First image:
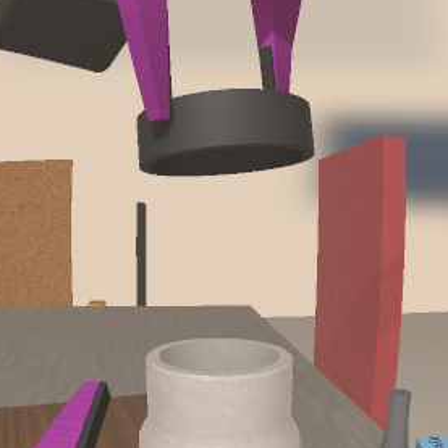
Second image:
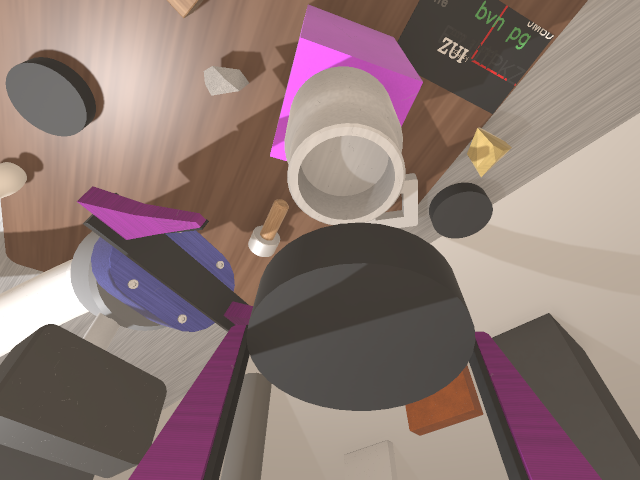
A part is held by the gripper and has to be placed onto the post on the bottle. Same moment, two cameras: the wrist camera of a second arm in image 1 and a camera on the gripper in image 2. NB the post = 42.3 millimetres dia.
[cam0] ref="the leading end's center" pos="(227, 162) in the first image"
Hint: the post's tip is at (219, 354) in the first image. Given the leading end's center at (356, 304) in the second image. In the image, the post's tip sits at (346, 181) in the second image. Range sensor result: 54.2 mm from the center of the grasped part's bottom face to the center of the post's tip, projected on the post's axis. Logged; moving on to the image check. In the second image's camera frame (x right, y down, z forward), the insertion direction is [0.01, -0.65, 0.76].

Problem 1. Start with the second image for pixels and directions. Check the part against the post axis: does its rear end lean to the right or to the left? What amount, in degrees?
Left, 2 degrees

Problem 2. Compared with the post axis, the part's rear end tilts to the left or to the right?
Left

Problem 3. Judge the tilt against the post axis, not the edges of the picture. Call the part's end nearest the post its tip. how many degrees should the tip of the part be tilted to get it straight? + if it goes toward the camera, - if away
+6°

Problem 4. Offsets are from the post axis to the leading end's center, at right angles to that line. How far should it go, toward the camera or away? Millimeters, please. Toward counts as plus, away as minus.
+2 mm

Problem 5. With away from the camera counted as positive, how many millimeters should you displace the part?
-2 mm
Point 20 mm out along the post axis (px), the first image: (219, 285)
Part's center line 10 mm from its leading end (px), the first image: (224, 128)
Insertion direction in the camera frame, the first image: [-0.01, 0.99, 0.10]
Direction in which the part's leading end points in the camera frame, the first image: [0.08, 0.99, 0.08]
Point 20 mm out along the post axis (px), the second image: (349, 214)
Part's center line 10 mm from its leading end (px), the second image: (357, 336)
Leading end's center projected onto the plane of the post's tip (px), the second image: (346, 186)
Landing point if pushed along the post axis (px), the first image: (225, 355)

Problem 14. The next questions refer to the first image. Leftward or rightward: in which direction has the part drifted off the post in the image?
Rightward

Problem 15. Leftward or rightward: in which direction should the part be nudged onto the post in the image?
Leftward
